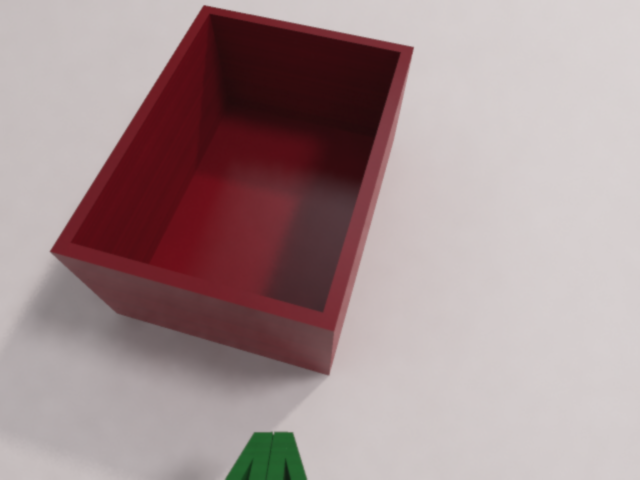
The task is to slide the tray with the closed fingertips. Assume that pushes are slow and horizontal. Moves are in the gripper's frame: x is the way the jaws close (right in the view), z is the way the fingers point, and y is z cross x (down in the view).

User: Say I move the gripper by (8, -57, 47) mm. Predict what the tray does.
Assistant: It slides, and turns counterclockwise by about 20° (seen from above).

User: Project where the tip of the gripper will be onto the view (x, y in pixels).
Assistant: (309, 184)

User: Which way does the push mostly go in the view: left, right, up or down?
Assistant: up

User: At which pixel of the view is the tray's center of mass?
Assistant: (265, 190)

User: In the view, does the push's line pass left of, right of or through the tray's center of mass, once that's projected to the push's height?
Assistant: Right of it

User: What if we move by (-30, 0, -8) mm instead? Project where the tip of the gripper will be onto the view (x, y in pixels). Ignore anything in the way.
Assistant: (135, 463)

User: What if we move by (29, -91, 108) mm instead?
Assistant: (359, 92)

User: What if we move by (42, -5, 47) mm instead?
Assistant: (410, 340)
